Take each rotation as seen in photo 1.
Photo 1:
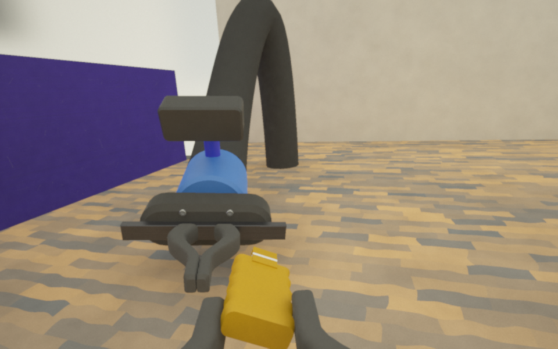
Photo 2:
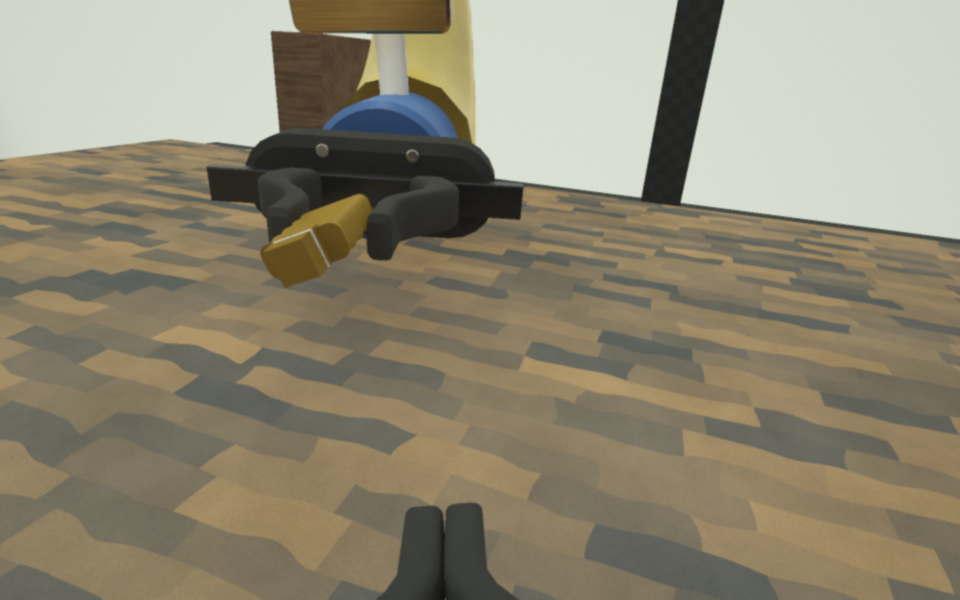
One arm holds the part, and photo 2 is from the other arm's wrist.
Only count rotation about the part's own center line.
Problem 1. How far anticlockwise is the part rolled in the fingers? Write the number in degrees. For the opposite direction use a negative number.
-23
